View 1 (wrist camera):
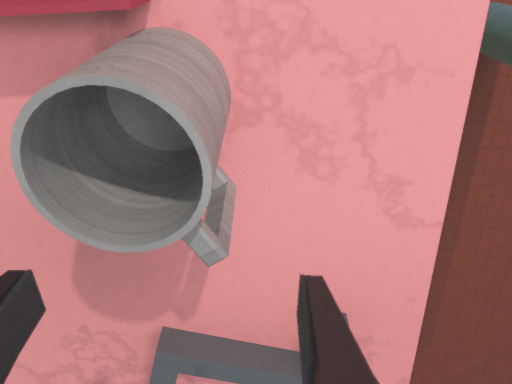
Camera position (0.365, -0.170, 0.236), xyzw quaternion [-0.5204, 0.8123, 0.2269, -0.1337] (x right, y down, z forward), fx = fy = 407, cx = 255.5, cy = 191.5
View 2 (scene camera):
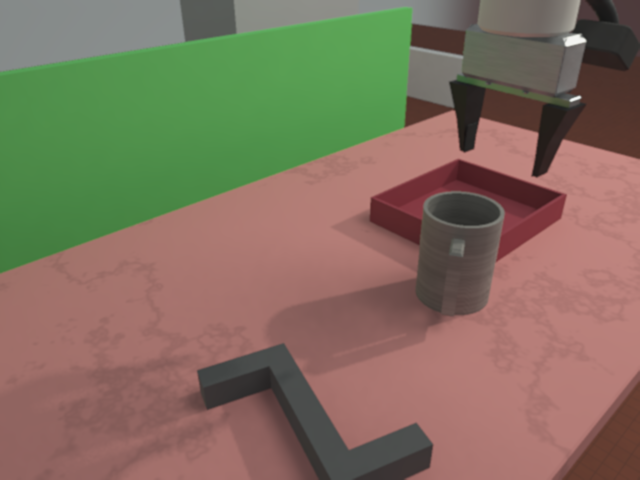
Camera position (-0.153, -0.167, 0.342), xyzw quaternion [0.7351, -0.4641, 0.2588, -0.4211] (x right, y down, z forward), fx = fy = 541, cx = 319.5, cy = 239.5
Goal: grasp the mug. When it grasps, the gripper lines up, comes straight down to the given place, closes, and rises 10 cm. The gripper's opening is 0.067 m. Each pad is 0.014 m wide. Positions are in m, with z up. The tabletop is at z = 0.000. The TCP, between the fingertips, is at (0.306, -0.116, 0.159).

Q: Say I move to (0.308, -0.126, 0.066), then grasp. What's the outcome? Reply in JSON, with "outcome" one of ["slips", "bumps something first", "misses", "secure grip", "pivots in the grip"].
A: {"outcome": "secure grip"}
